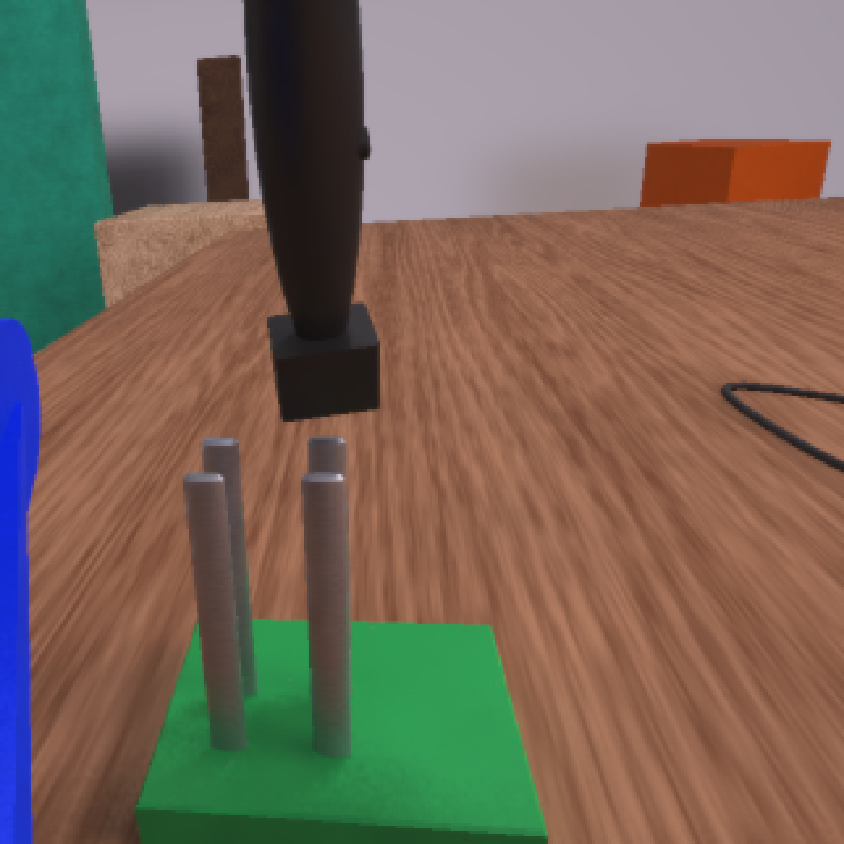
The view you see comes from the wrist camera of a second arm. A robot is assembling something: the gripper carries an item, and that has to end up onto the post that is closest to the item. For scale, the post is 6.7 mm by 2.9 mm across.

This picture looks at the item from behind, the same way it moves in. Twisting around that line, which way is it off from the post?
Counterclockwise.
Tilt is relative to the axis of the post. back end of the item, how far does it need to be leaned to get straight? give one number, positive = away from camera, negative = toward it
+20°
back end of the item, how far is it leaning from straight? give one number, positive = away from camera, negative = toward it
-20°
